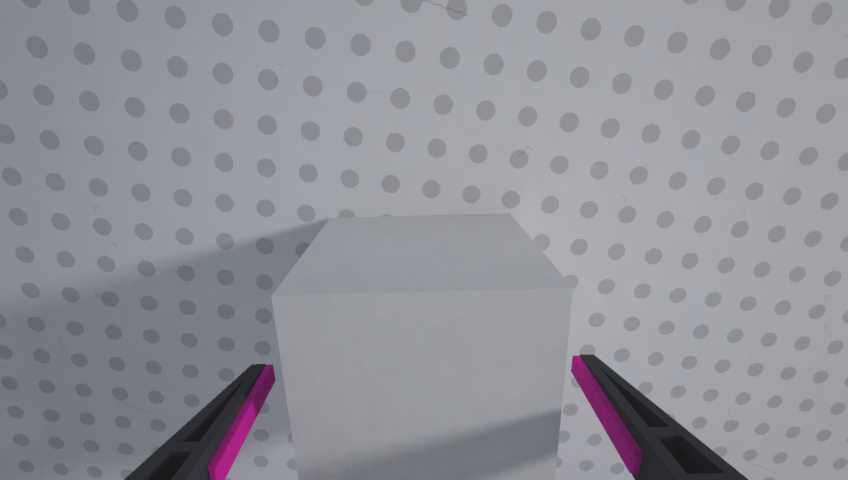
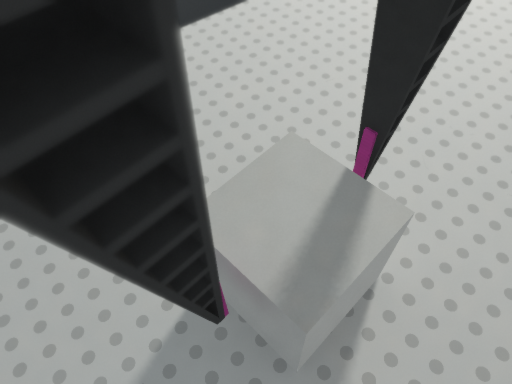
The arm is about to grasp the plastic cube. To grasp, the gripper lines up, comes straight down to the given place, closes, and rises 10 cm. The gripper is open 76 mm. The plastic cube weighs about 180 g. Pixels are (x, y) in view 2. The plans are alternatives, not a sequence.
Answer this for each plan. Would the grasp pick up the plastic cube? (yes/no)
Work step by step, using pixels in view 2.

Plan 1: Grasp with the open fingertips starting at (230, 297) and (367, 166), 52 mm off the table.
Way in: clear.
The fingers overlap it by 6 mm from their tips.
Width at the pads: 58 mm
Once gripped, the pads press on it head-on.
Weight: about 180 g
Center of mass: (294, 251), 3 mm horizontally from the middle of where it's gripped
The pads can hold that.
Answer: yes

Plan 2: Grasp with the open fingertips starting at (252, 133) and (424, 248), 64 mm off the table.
Way in: clear.
Between the pads: nothing. They close 5 mm short of it.
Answer: no

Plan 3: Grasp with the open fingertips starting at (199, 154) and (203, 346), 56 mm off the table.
Way in: clear.
The fingers overlap it by 3 mm from their tips.
They meet a corner or a slope.
That's too steep for friction to hold.
Answer: no

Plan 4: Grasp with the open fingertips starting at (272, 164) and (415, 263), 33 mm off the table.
Way in: clear.
The fingers overlap it by 26 mm from their tips.
Width at the pads: 58 mm
Once gripped, the pads press on it head-on.
Weight: about 180 g
Center of mass: (294, 251), 29 mm horizontally from the middle of where it's gripped
The pads can hold that.
Answer: yes

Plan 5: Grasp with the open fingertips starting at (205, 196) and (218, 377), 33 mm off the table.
Way in: clear.
The fingers overlap it by 26 mm from their tips.
They meet a corner or a slope.
That's too steep for friction to hold.
Answer: no

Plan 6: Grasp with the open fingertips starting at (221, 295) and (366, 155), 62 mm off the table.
Way in: clear.
Between the pads: nothing. They close 3 mm short of it.
Answer: no

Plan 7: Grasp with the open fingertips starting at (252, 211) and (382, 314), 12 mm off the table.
Way in: clear.
The fingers overlap it by 46 mm from their tips.
Width at the pads: 58 mm
Once gripped, the pads press on it head-on.
Weight: about 180 g
Center of mass: (294, 251), 10 mm horizontally from the middle of where it's gripped
The pads can hold that.
Answer: yes

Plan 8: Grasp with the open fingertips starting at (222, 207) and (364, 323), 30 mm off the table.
Way in: clear.
The fingers overlap it by 28 mm from their tips.
Width at the pads: 58 mm
Once gripped, the pads press on it head-on.
Weight: about 180 g
Center of mass: (294, 251), 5 mm horizontally from the middle of where it's gripped
The pads can hold that.
Answer: yes
